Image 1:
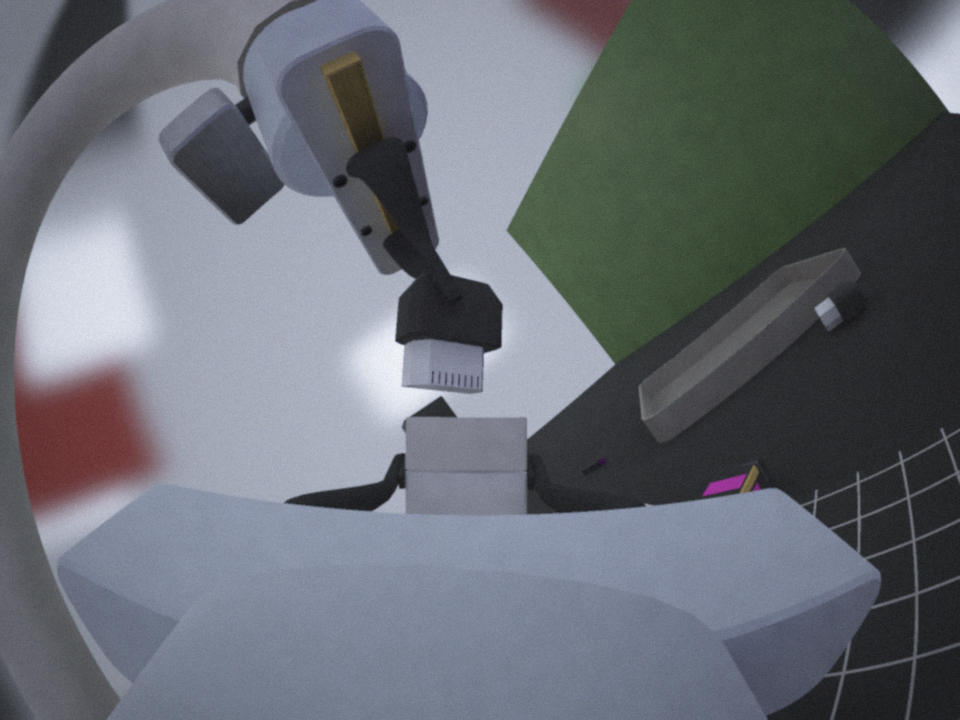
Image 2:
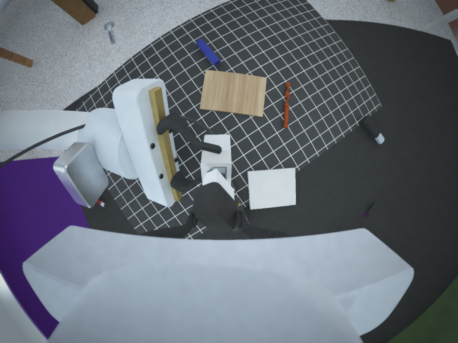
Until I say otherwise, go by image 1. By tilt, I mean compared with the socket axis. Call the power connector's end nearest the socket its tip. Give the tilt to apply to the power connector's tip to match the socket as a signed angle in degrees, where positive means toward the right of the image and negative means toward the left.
+2°
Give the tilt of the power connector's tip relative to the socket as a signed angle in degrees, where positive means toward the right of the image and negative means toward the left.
-2°
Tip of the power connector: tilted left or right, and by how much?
Left by 2°
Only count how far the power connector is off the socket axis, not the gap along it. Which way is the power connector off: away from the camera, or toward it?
away
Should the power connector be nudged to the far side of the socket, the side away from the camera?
No
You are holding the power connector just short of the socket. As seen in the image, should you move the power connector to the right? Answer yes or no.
Yes
